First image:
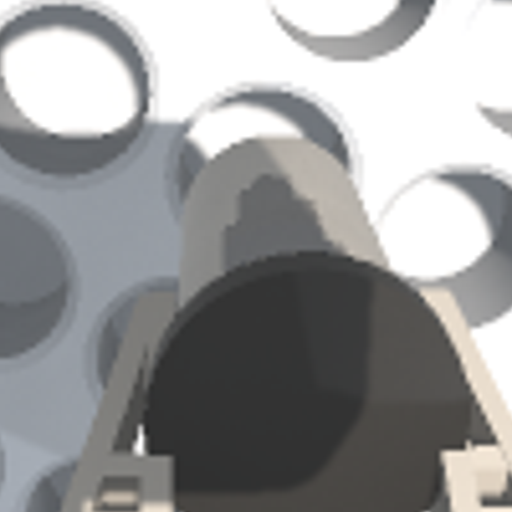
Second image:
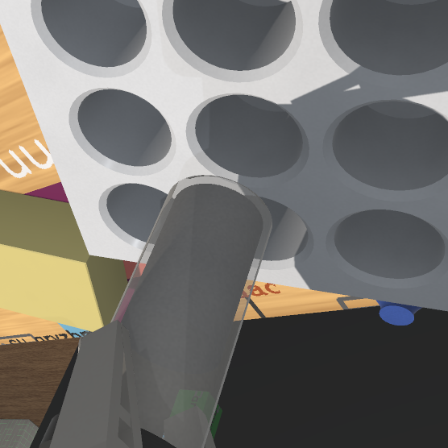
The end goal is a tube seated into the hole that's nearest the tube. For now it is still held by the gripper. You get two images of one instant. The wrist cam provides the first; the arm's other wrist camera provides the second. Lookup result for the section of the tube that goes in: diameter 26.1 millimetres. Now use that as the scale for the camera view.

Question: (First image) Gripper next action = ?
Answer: It's lined up and straight, so slide it straight in.
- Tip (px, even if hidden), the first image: (272, 220)
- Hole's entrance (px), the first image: (265, 177)
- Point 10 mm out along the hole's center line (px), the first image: (267, 193)
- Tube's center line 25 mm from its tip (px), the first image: (282, 274)
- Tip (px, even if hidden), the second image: (219, 211)
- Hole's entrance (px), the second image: (245, 143)
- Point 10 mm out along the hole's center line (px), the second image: (235, 168)
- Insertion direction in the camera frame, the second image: [0.37, -0.71, 0.60]
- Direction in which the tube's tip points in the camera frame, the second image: [0.37, -0.71, 0.60]
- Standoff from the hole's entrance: 25.2 mm
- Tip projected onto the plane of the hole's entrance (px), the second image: (245, 143)
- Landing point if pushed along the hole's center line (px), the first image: (265, 177)
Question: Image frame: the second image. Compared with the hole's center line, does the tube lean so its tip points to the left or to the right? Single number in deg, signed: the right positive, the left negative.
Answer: 0
